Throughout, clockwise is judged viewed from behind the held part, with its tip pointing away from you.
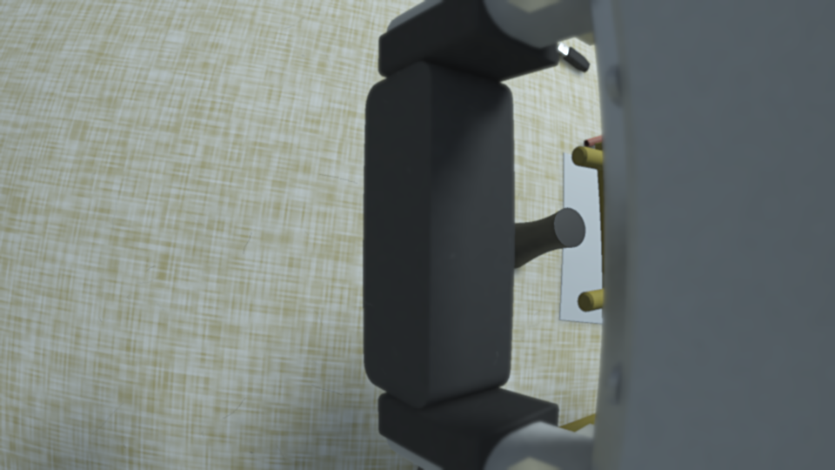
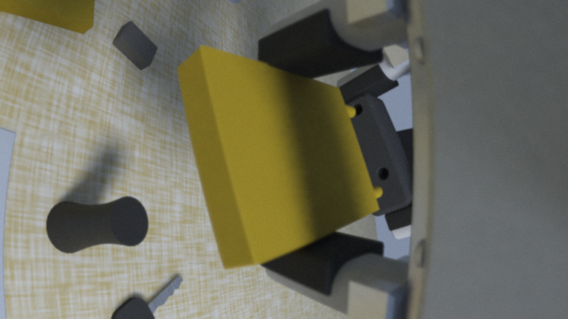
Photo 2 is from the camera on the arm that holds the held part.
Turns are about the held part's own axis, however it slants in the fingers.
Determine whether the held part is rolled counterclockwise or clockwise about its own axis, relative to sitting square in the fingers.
counterclockwise
